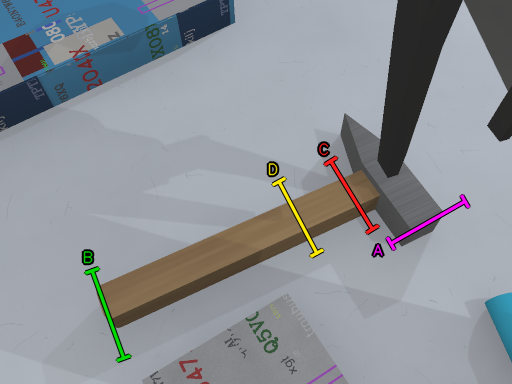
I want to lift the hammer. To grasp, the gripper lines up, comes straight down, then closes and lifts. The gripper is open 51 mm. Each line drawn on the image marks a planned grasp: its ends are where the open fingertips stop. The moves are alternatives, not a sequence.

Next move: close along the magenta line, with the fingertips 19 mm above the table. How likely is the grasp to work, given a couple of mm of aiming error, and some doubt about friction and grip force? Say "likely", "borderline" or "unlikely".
likely

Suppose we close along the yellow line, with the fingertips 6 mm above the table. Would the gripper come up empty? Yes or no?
No
